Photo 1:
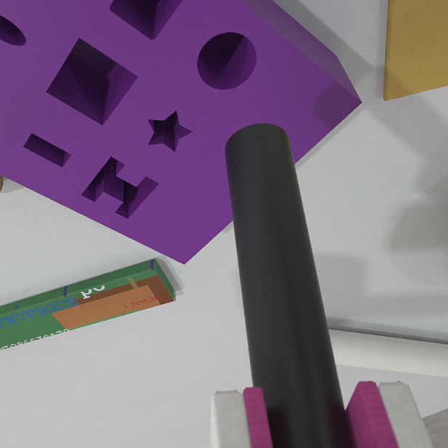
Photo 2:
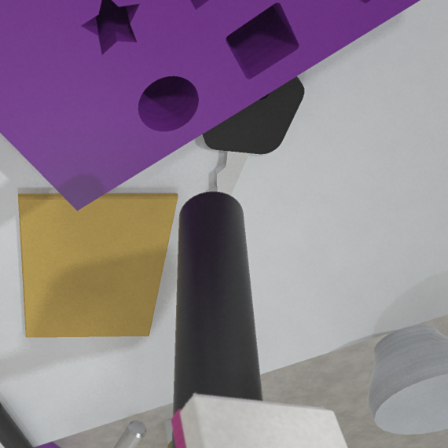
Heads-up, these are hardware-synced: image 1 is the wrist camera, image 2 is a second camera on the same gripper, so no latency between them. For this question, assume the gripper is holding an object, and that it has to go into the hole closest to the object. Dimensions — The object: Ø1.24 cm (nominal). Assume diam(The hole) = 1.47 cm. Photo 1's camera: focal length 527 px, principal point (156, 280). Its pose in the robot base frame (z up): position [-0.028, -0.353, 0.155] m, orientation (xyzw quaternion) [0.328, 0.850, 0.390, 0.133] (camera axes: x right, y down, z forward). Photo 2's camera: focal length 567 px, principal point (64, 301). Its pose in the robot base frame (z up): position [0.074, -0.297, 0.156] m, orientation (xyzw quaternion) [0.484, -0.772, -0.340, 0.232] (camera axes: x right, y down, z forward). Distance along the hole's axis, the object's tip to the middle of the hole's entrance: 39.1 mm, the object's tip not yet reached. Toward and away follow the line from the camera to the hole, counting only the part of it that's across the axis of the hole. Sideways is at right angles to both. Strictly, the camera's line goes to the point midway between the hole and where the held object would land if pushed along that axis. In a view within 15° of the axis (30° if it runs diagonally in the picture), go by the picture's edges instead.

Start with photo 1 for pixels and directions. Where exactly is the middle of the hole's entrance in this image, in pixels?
(226, 62)

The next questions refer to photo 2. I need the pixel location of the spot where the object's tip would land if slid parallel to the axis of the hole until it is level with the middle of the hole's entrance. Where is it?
(178, 110)

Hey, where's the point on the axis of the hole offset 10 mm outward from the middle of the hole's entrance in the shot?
(174, 127)

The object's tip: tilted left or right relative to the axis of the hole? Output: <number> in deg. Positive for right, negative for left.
8.6

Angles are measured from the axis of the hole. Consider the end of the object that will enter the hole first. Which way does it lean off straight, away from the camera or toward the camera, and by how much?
Away from the camera, 7.4°

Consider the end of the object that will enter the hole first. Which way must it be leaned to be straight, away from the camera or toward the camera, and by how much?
Toward the camera, 7.4°

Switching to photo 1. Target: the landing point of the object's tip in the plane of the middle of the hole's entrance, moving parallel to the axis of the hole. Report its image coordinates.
(231, 49)

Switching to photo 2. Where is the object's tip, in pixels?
(210, 214)

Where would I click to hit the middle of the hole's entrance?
(168, 104)

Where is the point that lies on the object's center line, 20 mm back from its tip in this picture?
(213, 281)

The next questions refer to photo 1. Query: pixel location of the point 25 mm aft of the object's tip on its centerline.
(273, 250)

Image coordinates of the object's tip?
(256, 142)

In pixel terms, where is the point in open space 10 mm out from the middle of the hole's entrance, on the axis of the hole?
(231, 82)

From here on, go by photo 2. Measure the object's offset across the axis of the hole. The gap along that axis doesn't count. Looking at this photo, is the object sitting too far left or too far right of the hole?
It's sitting too far right.

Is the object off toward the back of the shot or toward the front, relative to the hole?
Toward the back

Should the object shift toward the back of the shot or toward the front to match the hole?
Toward the front

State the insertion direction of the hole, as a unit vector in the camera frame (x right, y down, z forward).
[-0.03, -0.75, 0.66]

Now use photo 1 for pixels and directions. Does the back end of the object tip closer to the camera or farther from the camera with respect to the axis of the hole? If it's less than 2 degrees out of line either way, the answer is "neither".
Farther

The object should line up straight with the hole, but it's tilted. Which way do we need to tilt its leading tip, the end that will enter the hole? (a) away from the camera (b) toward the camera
a
